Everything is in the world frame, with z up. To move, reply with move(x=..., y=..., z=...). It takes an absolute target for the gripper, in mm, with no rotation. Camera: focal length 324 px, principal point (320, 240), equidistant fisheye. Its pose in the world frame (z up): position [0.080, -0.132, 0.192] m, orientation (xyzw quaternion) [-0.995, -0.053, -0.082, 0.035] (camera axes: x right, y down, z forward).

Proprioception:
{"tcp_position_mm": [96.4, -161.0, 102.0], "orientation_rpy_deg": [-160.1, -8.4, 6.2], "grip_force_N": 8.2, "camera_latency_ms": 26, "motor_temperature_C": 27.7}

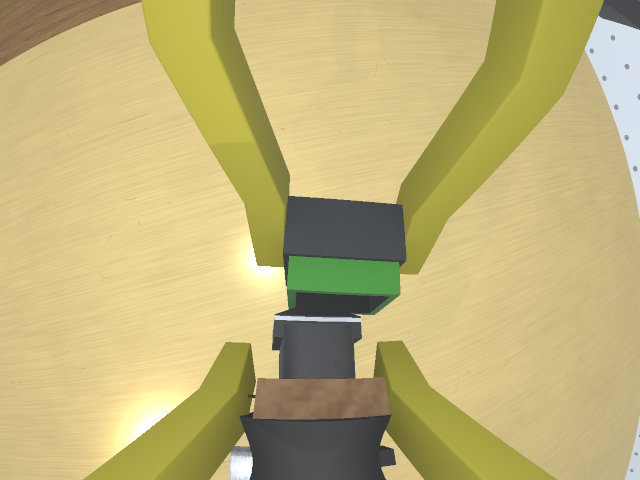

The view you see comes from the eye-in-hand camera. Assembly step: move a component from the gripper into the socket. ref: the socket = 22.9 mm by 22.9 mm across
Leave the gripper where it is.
move(x=96.4, y=-161.0, z=102.0)
